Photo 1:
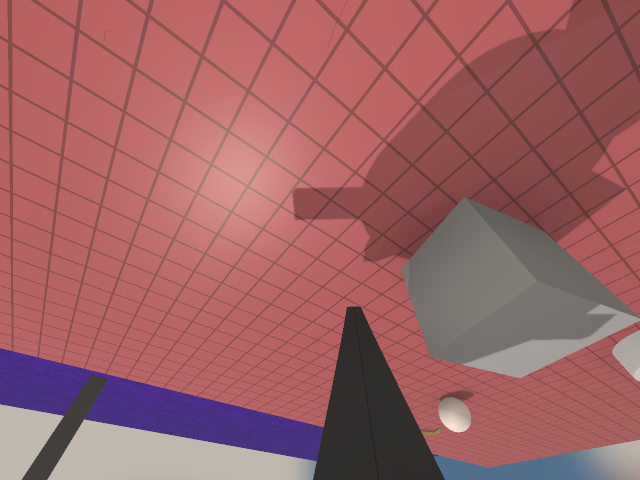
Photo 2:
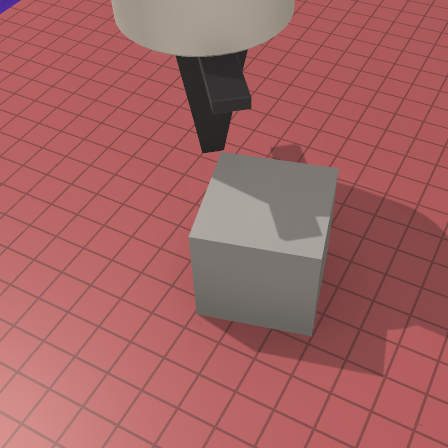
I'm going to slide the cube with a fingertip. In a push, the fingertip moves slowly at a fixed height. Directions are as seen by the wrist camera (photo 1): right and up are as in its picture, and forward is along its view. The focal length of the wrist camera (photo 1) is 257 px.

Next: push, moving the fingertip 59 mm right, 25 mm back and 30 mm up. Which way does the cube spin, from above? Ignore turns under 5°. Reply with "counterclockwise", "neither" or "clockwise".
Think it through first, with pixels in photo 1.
The push goes from [352, 312] to [500, 256].
In photo 1, it goes mostly right.
The center of mass is at [492, 288]. Projected to the push's height, it's at [495, 292].
The push's line passes above the center of mass.
Pushing right, above the center of mass, turns it clockwise.
Answer: clockwise

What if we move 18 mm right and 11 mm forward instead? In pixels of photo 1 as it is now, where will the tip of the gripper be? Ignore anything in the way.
[383, 306]
